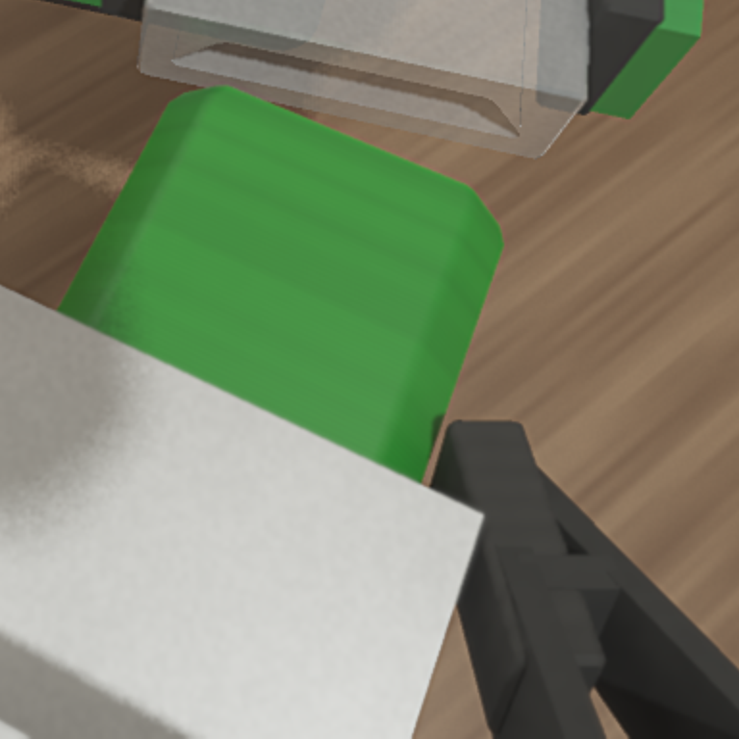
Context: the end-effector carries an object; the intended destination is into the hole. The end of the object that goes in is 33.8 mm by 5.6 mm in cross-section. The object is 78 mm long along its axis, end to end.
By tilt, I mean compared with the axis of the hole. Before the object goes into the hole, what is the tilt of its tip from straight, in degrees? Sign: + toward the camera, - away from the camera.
-2°

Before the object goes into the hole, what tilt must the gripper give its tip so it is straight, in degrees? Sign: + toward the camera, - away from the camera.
+2°

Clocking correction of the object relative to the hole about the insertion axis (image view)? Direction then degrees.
CW 3 deg

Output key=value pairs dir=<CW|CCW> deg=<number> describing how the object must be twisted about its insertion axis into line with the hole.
dir=CW deg=3

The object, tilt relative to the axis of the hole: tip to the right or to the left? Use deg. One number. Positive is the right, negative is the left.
+14

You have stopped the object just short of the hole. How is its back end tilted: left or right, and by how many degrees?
Left, 14°
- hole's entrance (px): (349, 86)
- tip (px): (340, 147)
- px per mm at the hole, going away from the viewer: 5.4
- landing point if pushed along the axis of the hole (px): (349, 85)
